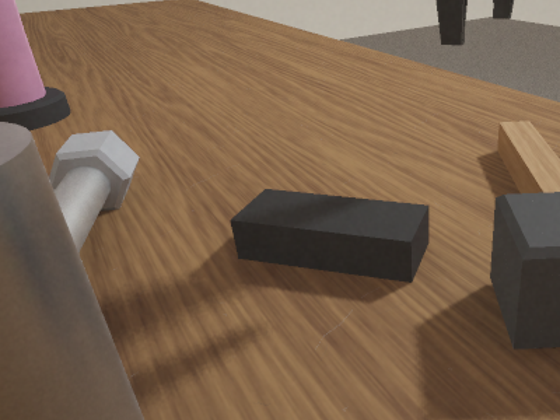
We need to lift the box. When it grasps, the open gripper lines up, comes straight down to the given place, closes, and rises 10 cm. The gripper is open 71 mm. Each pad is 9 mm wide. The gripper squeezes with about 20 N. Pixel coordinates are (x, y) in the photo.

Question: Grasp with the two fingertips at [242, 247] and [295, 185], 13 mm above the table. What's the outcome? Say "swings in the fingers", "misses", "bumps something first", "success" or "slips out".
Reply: success
